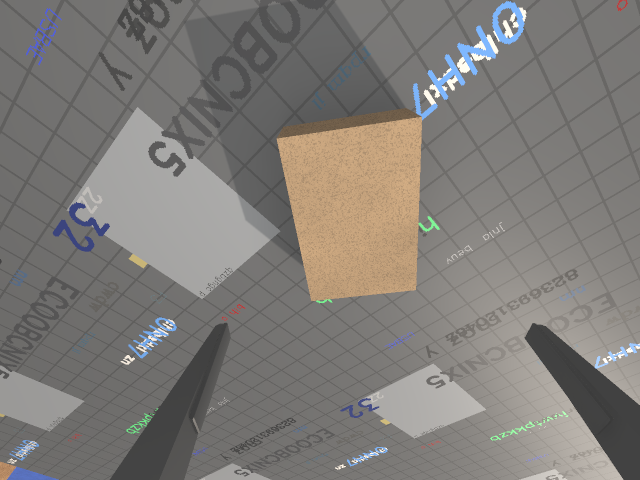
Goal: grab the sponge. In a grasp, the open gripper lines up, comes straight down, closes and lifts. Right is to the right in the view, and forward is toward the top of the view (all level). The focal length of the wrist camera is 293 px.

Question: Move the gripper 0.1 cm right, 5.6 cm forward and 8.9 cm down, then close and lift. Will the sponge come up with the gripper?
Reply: No
